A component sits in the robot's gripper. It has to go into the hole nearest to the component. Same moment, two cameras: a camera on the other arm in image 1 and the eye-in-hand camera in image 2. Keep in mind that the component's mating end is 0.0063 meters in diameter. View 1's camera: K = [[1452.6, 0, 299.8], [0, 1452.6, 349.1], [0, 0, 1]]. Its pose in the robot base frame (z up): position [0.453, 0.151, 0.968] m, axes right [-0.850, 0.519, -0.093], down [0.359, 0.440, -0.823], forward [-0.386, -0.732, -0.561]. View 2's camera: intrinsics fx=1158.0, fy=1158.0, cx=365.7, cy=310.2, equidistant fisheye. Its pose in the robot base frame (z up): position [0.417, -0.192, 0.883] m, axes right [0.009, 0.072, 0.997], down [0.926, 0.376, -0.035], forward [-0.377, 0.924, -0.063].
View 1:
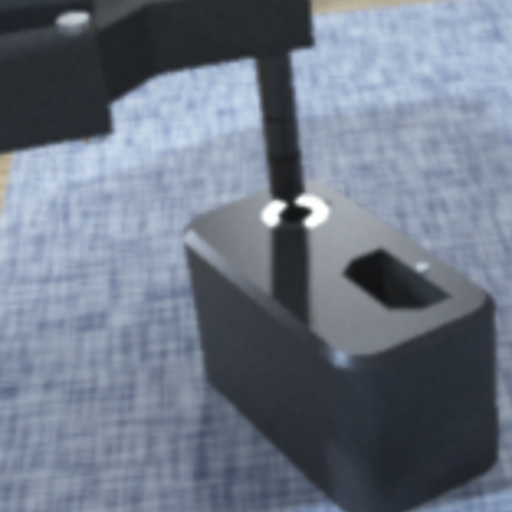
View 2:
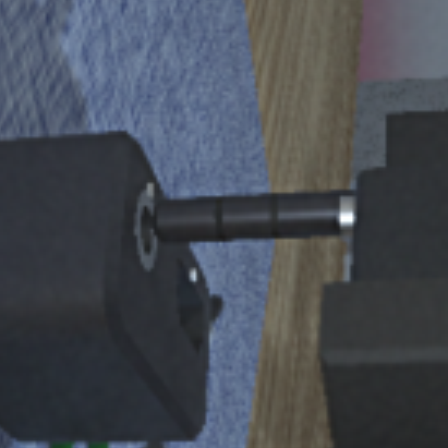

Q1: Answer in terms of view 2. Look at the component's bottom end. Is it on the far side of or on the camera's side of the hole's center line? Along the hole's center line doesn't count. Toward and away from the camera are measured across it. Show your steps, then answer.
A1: View 2: tip at x=156, y=221, hole at x=146, y=230
View 1: tip at x=288, y=199, hole at x=295, y=213
Let g be the gap along the axis, d the offset away from view 2's camera, and s the offset downward in view 2
s ≈ -1.1 mm
In view 2 it looks 1.4 mm out along the axis: 0.97 g + 0.25 d = 1.4
In view 1 it looks -1.0 mm across the axis (right is positive): 0.82 d - 0.57 s = -1.0
Solving: g = 2.0 mm, d = -2.0 mm
=> camera's side

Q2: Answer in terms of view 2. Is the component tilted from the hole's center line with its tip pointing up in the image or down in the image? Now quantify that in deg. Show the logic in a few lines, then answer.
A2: Tip at x=156, y=221
20 mm back along its center line: x=298, y=215
If it were straight, that would be at x=298, y=215
The difference has a component of 0.0 px down in the image
At about 7.33 px/mm, that's 0.0 / 7.33 = 0.0 mm
Its tail end leans asin(0.0 / 20) = 0° that way
=> 0°

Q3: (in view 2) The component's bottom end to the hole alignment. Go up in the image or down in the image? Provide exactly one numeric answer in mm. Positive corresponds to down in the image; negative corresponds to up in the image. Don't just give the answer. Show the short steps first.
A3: Tip at x=156, y=221, hole at x=146, y=230
Gap along the axis ≈ 1.9 mm
Pushed straight in, it lands at x=142, y=222
Its miss has a component of 7.9 px up in the image
Scale that way ≈ 7.14 px/mm
Offset = 7.9 / 7.14 = 1.1 mm
=> 1.1
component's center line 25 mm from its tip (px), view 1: x=273, y=69
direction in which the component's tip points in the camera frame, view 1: [0.09, 0.82, 0.56]
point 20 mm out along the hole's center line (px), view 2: x=286, y=223
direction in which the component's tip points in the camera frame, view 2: [-1.00, 0.04, 0.06]
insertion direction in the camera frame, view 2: [-1.00, 0.04, 0.06]
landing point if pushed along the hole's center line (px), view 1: x=289, y=208
